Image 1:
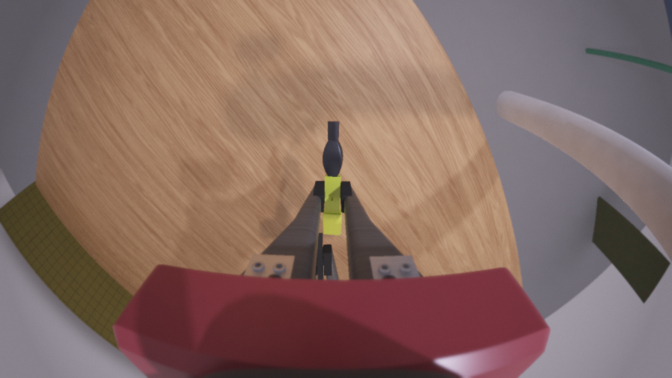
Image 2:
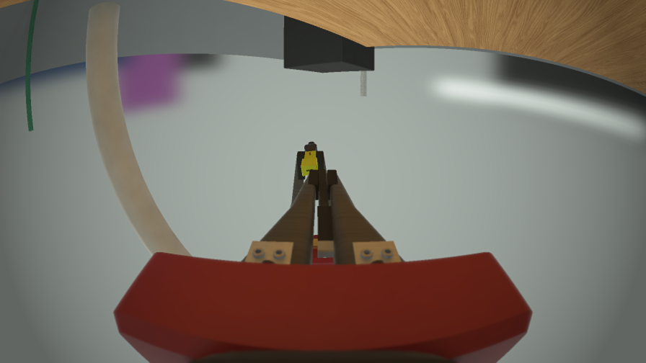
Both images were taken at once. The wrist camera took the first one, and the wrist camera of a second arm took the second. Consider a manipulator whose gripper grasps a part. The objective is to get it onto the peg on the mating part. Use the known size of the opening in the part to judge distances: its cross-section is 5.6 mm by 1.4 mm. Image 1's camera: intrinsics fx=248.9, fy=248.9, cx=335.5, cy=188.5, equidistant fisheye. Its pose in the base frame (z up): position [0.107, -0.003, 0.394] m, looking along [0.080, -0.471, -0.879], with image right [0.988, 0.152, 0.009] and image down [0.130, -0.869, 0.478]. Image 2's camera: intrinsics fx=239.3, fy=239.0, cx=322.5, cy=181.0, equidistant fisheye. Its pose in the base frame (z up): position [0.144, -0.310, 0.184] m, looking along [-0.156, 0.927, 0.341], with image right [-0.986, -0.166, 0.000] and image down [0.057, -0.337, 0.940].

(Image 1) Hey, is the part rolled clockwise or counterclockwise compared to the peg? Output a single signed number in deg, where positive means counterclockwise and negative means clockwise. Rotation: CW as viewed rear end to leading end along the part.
-6
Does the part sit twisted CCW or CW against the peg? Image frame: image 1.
It sits twisted 6° CW.
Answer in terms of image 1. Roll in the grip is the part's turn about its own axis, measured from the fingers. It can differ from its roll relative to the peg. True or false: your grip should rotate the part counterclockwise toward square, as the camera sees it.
True
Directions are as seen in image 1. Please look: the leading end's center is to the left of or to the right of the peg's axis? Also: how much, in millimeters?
10 mm right
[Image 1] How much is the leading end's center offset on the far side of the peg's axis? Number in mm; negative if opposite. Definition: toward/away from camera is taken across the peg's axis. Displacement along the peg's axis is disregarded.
-1
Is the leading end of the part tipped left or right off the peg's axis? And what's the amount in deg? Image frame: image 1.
0°
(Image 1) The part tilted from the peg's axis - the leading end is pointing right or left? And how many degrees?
0°
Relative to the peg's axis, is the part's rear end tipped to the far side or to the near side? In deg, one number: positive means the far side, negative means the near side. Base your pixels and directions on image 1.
0
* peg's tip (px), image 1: [319, 233]
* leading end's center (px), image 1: [332, 231]
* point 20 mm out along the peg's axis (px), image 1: [318, 210]
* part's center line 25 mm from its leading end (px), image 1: [332, 202]
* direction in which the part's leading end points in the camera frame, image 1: [-0.01, 0.91, 0.40]
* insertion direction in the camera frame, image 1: [-0.01, 0.91, 0.40]
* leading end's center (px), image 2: [309, 170]
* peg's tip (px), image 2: [322, 170]
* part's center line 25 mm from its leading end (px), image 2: [310, 160]
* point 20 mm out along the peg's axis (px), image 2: [321, 161]
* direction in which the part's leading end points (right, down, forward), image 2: [0.03, 0.42, -0.91]
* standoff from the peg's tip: 2 mm
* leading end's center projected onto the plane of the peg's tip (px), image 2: [309, 171]
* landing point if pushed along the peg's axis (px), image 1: [332, 234]
